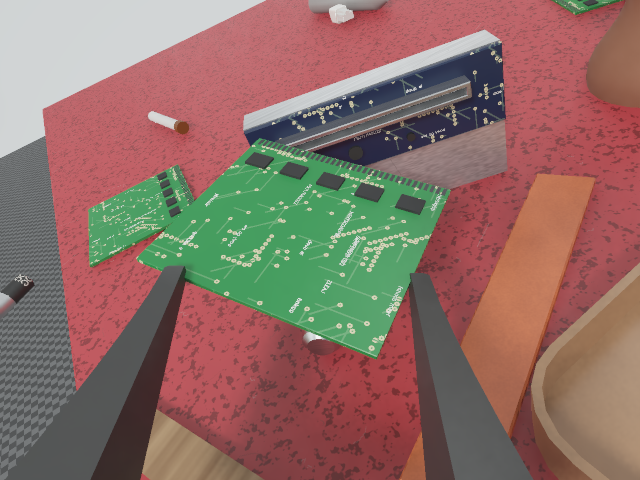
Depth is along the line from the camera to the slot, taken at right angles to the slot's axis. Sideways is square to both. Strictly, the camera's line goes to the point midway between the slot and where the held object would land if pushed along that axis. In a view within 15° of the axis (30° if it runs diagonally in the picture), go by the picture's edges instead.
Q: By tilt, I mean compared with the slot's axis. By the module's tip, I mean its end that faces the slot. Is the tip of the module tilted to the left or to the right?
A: The tip is tilted to the right.

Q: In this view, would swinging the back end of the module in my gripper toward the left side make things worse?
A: Yes

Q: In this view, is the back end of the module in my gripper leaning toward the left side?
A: Yes

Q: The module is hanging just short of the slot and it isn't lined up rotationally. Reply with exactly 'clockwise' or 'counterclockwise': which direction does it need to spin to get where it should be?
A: counterclockwise

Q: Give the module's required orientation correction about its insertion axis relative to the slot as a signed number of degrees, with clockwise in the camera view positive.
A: -18°

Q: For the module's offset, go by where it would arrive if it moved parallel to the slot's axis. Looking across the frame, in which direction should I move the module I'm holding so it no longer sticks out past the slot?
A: To the right.

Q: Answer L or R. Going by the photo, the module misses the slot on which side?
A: L

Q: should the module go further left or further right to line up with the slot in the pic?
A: further right
